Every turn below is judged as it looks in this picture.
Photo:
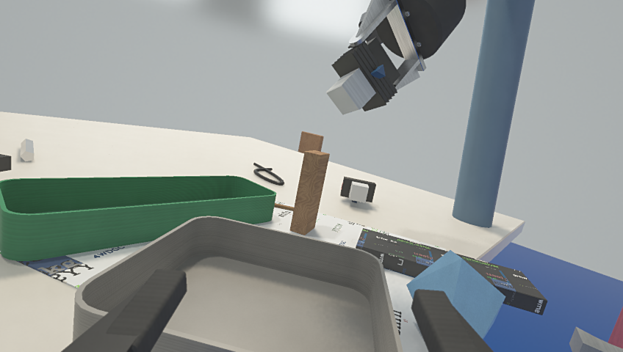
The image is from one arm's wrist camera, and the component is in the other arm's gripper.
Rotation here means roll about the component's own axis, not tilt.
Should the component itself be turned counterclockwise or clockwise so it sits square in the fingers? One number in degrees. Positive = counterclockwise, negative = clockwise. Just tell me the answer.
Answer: -16

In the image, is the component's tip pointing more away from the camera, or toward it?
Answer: Toward
